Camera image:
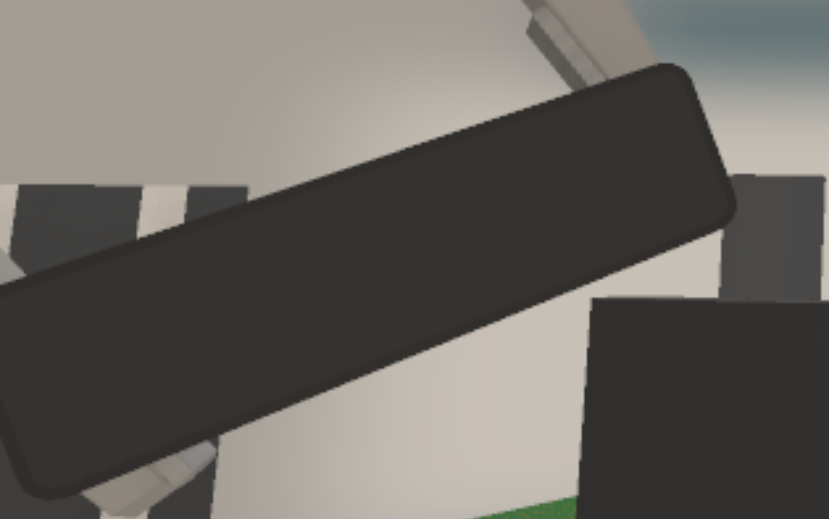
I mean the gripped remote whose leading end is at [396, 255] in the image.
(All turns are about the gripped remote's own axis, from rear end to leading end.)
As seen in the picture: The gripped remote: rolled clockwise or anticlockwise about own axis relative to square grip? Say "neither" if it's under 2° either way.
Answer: Clockwise
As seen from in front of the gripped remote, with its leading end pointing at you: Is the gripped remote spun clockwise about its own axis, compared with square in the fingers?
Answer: Yes
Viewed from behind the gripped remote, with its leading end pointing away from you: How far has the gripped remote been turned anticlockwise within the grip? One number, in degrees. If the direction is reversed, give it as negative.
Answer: 17
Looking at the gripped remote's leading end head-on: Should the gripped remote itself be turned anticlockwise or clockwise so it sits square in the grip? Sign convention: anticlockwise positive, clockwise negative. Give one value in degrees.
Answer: 17
